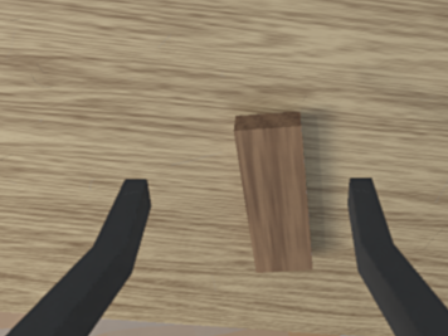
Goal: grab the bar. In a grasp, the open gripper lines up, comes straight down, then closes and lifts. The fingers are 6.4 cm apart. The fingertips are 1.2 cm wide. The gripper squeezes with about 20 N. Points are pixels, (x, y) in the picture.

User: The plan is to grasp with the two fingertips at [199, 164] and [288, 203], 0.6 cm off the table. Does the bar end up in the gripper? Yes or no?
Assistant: No
